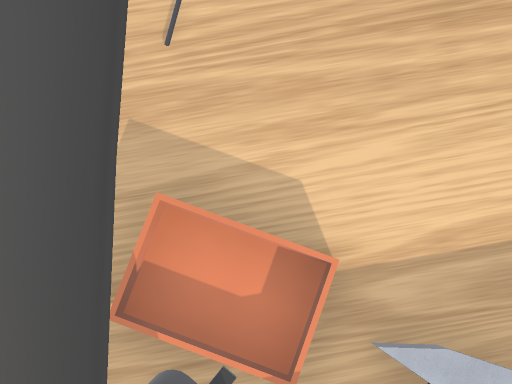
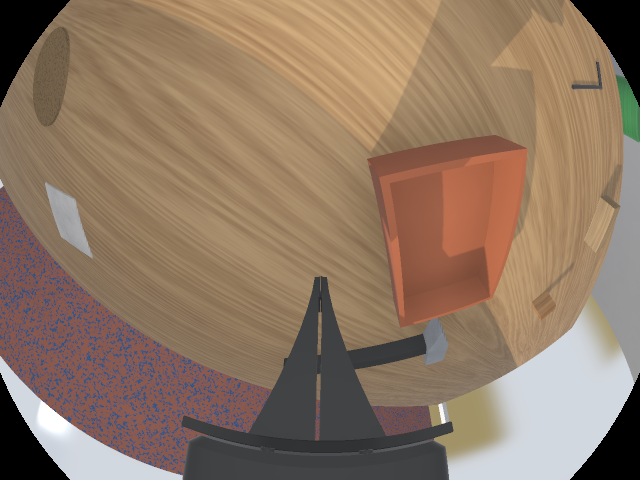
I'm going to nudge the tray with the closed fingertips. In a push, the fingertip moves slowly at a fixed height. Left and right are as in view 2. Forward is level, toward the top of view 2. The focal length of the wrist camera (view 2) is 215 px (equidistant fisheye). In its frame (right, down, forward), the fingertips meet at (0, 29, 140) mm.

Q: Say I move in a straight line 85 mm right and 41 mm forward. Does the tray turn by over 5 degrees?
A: Yes

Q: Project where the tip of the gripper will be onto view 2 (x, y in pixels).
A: (458, 235)

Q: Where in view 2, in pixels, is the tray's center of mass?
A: (448, 240)
